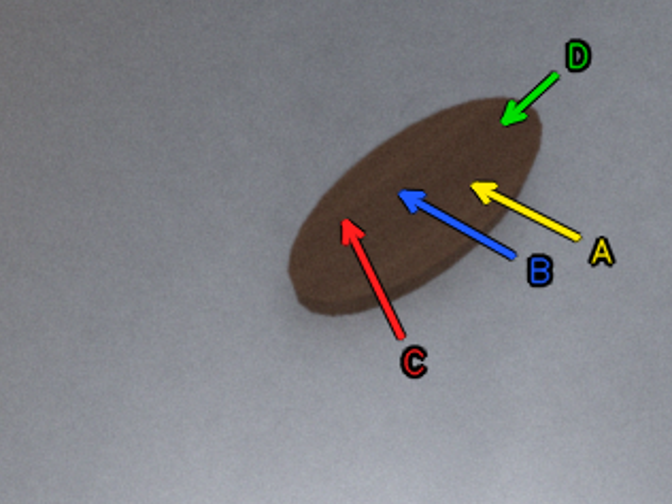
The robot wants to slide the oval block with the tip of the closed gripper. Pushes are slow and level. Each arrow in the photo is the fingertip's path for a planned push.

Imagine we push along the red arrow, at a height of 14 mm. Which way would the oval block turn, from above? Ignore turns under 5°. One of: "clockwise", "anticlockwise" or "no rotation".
clockwise
